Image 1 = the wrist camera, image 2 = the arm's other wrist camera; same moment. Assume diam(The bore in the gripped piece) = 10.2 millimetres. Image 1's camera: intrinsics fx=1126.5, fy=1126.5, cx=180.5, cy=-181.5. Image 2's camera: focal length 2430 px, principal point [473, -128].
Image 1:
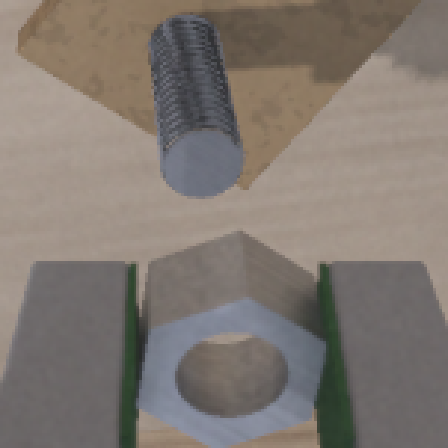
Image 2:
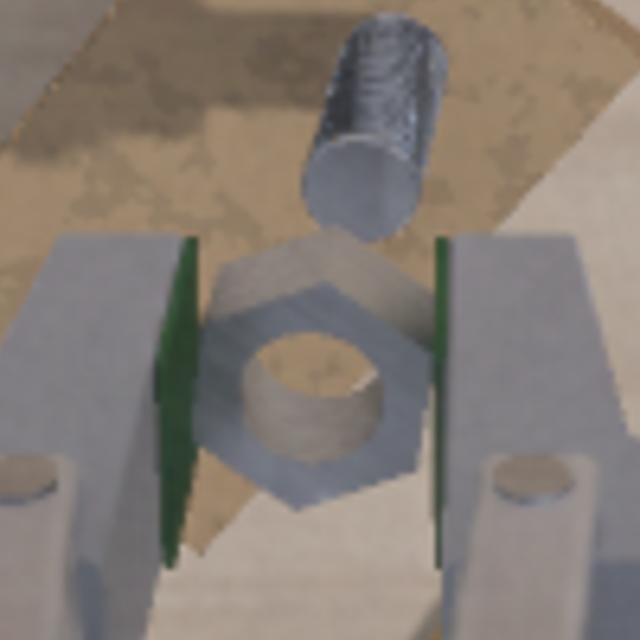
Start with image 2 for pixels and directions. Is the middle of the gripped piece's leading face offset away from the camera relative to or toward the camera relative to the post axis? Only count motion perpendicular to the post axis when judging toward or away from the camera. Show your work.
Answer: Image 2: leading end at [322, 335], post at [359, 192]
Image 1: leading end at [225, 303], post at [203, 165]
Let g be the gap along the axis, d the offset away from image 2's camera, and s the offset to the right in image 2
s ≈ 0.1 mm
In image 2 it looks 10.6 mm out along the axis: 0.47 g + 0.88 d = 10.6
In image 1 it looks 12.9 mm out along the axis: 0.63 g - 0.72 d - 0.29 s = 12.9
Solving: g = 21.3 mm, d = 0.7 mm
Answer: away
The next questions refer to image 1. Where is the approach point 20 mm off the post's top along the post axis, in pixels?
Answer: [223, 297]
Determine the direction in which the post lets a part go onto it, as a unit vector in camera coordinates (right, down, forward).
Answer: [-0.08, -0.36, 0.93]
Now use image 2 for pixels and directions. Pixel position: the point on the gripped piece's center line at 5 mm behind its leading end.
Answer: [316, 372]
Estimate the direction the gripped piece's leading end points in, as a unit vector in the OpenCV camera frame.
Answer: [0.03, -0.33, 0.94]
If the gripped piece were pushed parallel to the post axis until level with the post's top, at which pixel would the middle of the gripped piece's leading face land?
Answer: [359, 199]
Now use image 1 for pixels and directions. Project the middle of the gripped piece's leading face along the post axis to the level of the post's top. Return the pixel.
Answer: [203, 161]
